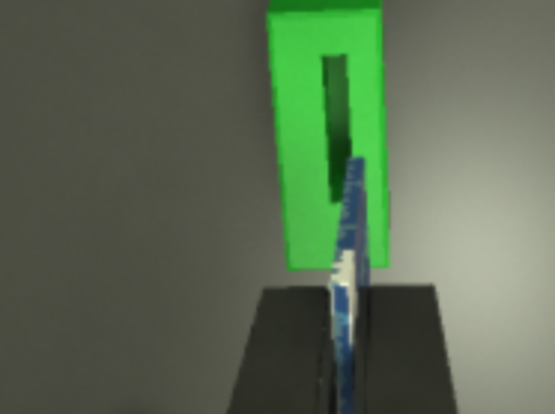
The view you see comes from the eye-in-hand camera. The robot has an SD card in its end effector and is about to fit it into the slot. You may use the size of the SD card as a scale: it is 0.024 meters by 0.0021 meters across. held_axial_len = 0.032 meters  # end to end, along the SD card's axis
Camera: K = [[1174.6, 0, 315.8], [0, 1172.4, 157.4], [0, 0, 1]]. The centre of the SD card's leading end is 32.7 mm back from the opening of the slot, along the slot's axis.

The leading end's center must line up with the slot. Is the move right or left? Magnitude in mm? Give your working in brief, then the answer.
Leading end at (360, 236), slot at (338, 131)
Gap along the axis ≈ 32.7 mm
Pushed straight in, it lands at (364, 138)
Its miss has a component of 27.0 px right
Scale that way ≈ 6.25 px/mm
Offset = 27.0 / 6.25 = 4.3 mm
Final answer: 4.3 mm left
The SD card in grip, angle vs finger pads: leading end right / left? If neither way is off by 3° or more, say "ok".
ok
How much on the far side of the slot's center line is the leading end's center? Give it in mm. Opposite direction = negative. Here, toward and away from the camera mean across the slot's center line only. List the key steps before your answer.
Leading end at (360, 236), slot at (338, 131)
Gap along the axis ≈ 32.7 mm
Pushed straight in, it lands at (364, 138)
Its miss has a component of 5.5 px farther from the camera
Scale that way ≈ 5.71 px/mm
Offset = 5.5 / 5.71 = 1.0 mm
Final answer: 1.0
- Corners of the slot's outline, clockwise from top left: (321, 55), (347, 54), (354, 202), (329, 203)
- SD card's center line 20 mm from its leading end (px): (351, 317)
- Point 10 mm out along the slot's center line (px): (335, 157)
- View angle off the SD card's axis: 29°
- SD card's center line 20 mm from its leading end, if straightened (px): (357, 317)
